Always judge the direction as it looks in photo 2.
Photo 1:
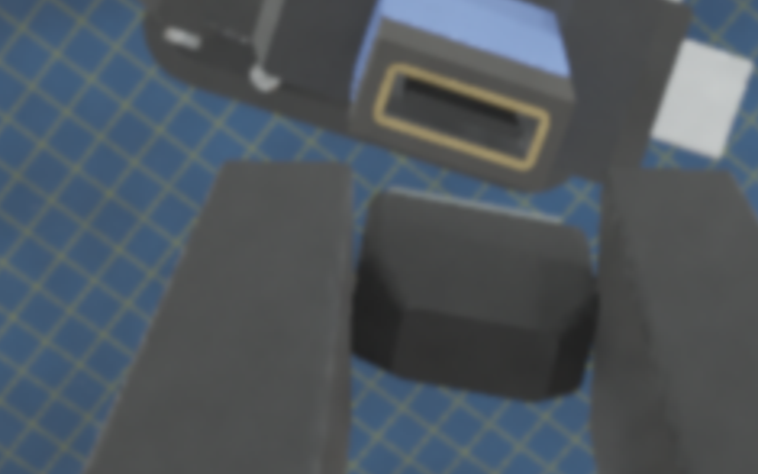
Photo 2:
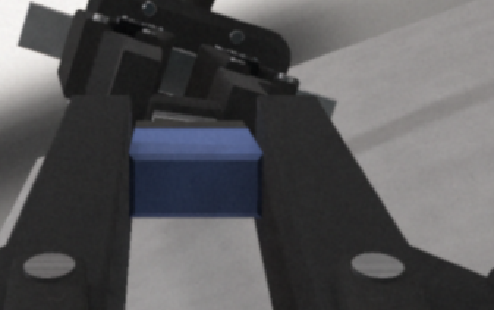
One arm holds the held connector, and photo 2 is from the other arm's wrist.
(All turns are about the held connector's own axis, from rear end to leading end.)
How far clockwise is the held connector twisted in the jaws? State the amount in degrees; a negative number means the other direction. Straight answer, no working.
-10
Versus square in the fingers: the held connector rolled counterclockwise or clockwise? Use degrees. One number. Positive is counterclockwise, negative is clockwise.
10
